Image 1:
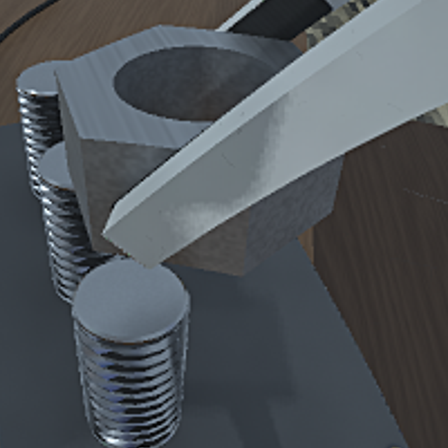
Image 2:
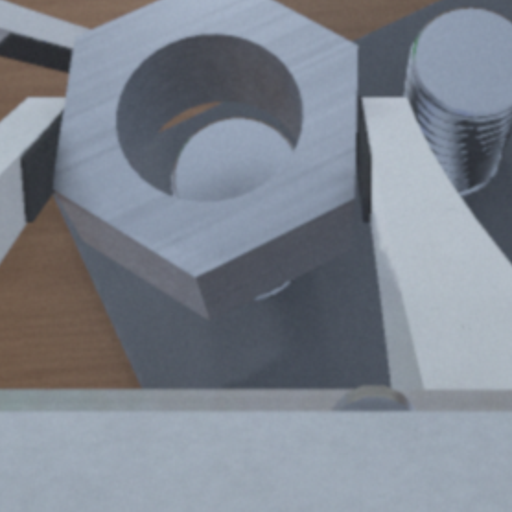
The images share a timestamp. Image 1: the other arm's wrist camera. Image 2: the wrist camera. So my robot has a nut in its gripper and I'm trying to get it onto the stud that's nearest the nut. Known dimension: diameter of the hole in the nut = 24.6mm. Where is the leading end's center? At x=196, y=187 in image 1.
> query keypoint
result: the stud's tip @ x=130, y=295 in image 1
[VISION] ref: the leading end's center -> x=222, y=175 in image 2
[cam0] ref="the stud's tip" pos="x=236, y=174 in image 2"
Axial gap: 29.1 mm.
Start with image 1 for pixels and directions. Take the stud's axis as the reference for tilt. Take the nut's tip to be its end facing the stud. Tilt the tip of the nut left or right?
Left
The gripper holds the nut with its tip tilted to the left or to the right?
The tip is tilted to the right.
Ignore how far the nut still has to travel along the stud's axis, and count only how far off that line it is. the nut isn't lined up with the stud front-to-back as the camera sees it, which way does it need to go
back, away from the camera
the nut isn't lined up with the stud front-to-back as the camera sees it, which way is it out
forward, toward the camera
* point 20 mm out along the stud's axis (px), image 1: x=128, y=219
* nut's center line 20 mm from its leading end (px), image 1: x=199, y=82
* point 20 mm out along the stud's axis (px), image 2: x=228, y=128
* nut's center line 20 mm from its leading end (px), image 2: x=209, y=115
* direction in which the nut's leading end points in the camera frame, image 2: [0.00, 0.43, 0.90]
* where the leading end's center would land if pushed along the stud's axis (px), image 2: x=235, y=236
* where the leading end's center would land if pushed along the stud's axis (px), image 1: x=187, y=305
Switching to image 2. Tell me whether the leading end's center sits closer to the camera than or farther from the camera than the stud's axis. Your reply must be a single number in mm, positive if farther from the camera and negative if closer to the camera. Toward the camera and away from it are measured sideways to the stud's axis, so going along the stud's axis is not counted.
-11.4
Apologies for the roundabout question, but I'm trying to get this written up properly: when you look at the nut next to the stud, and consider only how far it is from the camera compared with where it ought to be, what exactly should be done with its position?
Move it farther from the camera
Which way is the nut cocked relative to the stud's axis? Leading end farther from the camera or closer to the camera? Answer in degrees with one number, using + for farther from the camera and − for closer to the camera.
-2
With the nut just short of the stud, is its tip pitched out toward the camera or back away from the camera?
Out toward the camera
